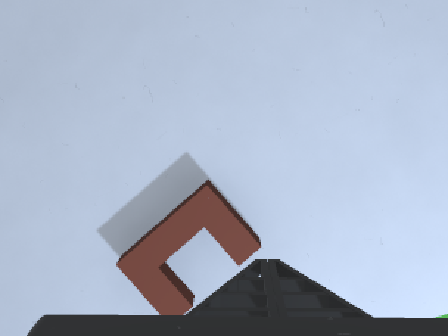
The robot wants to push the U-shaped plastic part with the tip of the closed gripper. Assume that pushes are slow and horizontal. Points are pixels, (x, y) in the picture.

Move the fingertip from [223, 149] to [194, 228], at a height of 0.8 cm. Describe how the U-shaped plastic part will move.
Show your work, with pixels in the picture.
In the picture, it goes mostly down.
The center of mass is at [185, 245].
The push's line passes through the center of mass.
Pushing down, through the center of mass, slides it with almost no turn.
Answer: It slides along with almost no turn.
